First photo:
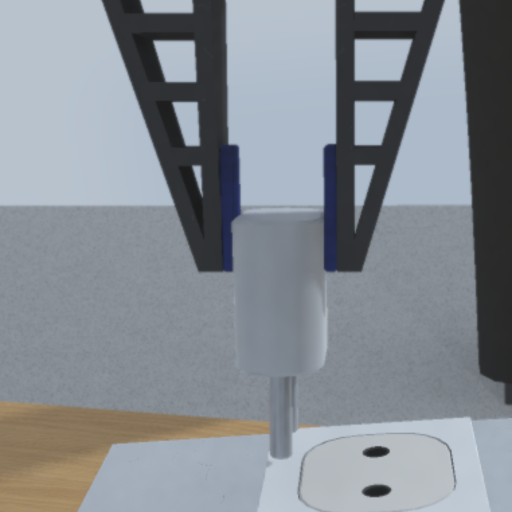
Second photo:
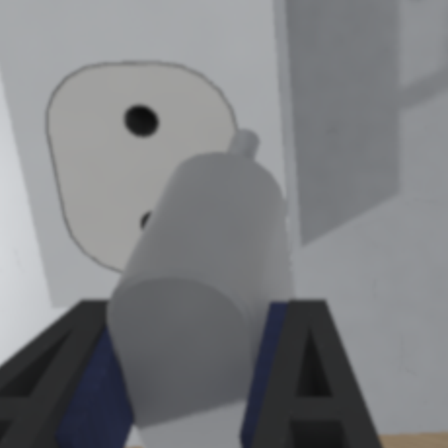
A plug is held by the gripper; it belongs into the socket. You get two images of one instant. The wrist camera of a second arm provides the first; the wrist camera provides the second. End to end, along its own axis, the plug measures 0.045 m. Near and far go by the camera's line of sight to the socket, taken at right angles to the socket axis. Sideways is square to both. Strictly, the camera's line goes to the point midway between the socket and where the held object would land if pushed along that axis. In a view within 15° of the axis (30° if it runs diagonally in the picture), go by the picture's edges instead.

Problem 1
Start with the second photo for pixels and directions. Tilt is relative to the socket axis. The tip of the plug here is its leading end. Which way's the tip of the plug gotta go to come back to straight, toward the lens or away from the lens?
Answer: Away
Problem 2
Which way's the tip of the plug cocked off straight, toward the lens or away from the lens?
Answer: Toward
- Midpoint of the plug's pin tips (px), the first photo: [284, 443]
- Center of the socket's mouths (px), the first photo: [376, 470]
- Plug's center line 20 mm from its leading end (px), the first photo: [283, 345]
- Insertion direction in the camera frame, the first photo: [0.08, 0.91, 0.40]
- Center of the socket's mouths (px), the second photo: [149, 174]
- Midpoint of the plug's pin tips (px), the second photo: [252, 191]
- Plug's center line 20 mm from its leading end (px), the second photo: [230, 262]
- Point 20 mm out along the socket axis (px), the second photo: [121, 225]
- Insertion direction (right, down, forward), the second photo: [-0.07, -0.44, 0.89]
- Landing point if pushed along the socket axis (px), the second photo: [256, 175]
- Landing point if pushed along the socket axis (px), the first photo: [288, 474]
